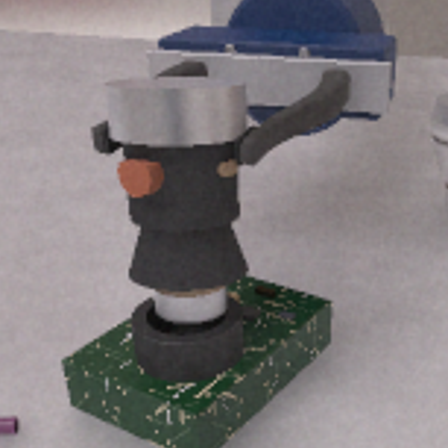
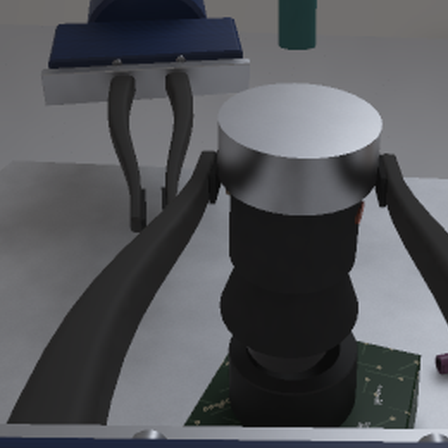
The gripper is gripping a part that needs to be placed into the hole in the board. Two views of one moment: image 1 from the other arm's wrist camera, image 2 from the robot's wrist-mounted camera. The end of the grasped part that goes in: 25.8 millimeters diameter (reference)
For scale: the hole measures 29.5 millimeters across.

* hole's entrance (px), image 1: [187, 313]
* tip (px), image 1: [191, 309]
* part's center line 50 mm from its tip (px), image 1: [182, 170]
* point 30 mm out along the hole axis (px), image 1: [179, 237]
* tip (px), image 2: [287, 340]
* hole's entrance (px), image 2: [293, 344]
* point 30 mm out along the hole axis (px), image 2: [295, 257]
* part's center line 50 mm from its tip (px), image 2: [295, 203]
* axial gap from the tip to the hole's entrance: 1.8 mm
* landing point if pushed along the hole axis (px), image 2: [287, 345]
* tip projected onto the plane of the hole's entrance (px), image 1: [192, 313]
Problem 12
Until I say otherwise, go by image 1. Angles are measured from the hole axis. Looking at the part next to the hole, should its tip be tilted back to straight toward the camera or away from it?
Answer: Its tip should be tilted back away from the camera.
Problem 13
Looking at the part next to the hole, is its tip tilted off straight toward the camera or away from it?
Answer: Its tip is tilted off toward the camera.
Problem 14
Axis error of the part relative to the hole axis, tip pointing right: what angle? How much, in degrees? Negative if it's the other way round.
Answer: -1
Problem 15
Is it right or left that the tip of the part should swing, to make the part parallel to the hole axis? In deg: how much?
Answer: right, 1°
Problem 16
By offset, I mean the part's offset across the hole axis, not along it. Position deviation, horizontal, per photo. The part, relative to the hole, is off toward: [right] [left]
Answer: Right
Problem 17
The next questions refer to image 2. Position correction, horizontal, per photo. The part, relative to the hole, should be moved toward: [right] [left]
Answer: Right
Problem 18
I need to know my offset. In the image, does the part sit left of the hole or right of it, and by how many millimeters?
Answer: Left of it, 1.9 mm
